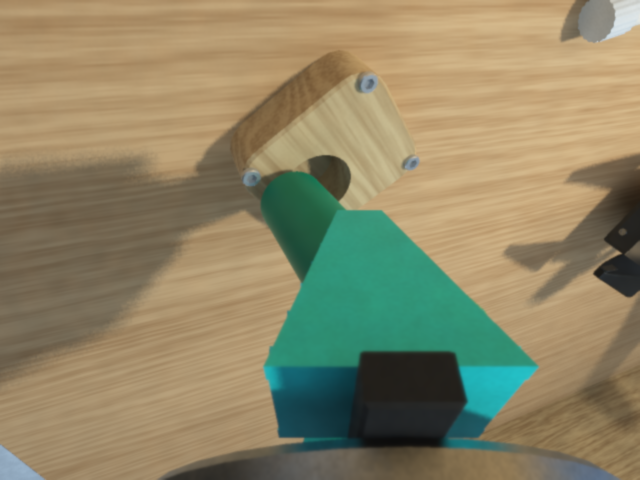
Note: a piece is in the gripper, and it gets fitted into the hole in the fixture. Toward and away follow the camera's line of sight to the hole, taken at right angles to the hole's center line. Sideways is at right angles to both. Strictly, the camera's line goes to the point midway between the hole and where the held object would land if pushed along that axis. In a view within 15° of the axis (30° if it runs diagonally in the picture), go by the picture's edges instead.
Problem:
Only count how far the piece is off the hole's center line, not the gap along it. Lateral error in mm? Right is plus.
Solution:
-11.7 mm

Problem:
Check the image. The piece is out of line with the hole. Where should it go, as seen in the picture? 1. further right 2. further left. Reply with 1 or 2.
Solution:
1

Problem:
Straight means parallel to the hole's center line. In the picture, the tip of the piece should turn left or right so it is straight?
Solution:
right

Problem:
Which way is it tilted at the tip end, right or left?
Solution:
left

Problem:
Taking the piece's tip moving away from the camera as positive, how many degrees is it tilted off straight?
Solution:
12°
